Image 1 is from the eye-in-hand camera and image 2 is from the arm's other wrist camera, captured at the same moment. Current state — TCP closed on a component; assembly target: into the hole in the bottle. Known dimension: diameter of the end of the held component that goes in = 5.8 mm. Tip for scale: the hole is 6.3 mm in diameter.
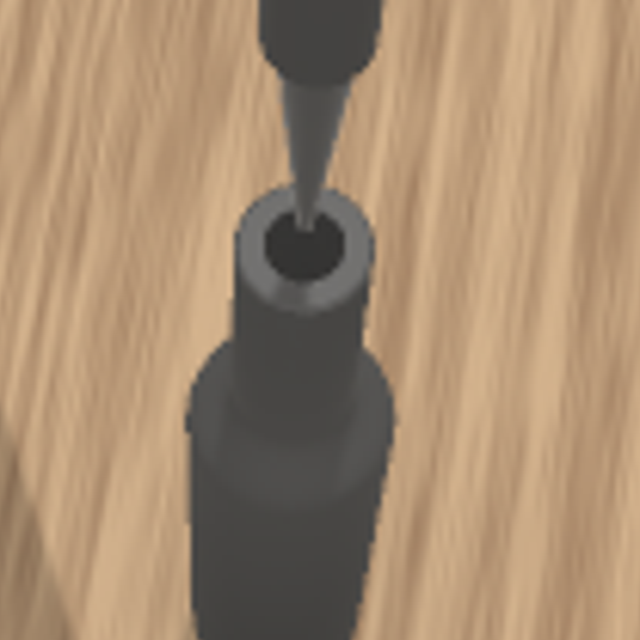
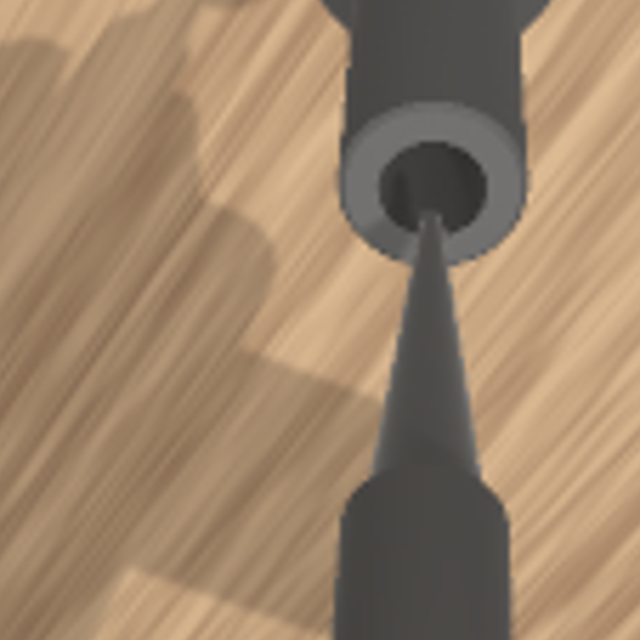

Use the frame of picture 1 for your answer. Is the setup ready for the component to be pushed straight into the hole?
Yes. It's lined up and straight, so push it straight in.
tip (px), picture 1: (305, 225)
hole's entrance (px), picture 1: (304, 245)
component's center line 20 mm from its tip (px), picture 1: (314, 93)
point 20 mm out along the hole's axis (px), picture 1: (314, 117)
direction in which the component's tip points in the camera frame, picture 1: [0.02, 0.23, 0.97]
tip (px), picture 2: (431, 219)
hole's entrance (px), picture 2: (432, 189)
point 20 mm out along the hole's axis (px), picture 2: (429, 391)
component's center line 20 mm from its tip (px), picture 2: (426, 431)
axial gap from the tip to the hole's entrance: 3.4 mm
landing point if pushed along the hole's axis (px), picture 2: (431, 189)
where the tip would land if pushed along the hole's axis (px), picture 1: (303, 245)
